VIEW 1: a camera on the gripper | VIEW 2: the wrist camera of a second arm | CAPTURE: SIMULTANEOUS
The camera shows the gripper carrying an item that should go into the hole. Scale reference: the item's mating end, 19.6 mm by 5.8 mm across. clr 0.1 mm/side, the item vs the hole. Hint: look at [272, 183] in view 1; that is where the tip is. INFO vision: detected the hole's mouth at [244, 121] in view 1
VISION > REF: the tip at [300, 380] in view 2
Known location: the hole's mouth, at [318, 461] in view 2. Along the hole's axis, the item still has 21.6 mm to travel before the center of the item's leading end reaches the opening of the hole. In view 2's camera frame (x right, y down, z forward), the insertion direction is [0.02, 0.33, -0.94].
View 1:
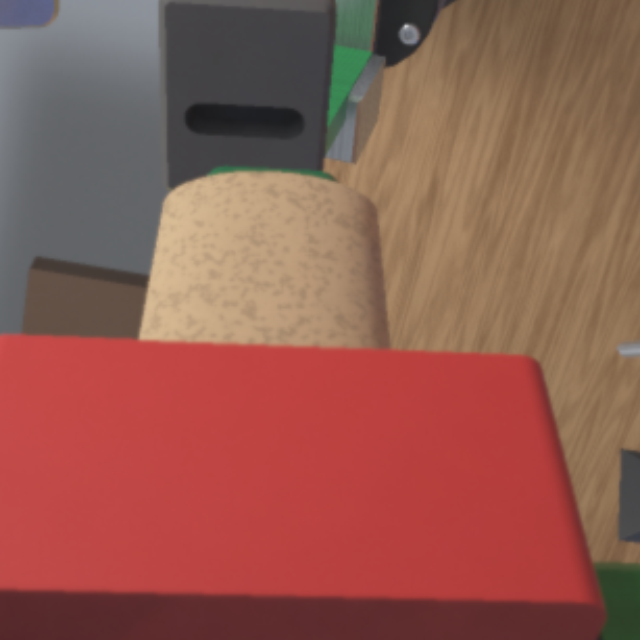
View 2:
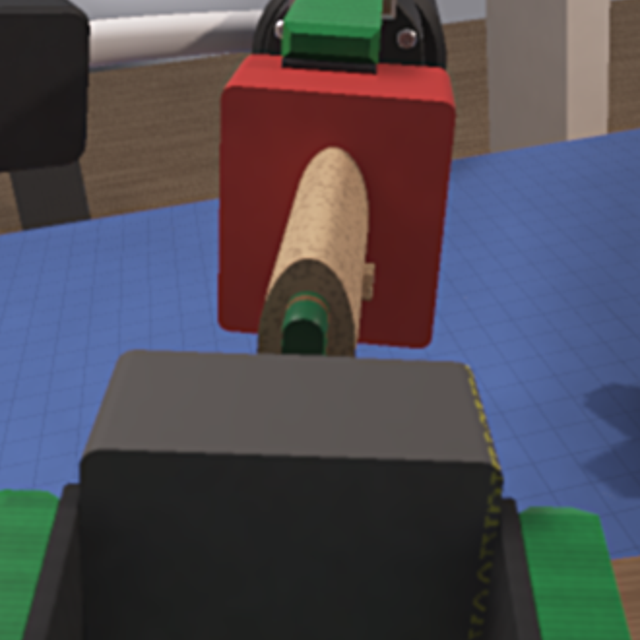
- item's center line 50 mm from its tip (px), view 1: [260, 486]
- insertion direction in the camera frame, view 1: [-0.02, -0.54, 0.84]
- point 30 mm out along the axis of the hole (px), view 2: [317, 314]
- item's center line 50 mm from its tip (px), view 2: [330, 222]
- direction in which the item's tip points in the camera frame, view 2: [-0.08, 0.32, -0.94]
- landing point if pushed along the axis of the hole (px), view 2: [298, 498]
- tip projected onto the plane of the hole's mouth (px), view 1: [276, 112]
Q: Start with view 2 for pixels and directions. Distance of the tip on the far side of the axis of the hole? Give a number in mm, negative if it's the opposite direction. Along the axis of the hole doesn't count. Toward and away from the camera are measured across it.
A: 5
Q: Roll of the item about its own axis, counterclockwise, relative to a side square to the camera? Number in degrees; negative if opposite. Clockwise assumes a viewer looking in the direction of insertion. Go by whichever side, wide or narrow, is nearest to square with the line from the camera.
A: -7
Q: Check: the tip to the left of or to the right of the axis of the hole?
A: left
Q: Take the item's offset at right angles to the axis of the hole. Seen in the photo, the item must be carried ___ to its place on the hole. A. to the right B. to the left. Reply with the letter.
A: A
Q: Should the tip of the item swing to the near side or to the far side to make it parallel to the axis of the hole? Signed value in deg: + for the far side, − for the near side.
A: 1
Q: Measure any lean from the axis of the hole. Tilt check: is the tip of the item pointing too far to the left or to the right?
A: left
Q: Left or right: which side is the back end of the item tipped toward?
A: Right
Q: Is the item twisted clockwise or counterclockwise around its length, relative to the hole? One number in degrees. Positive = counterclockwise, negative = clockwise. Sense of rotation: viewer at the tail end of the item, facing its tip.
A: 0
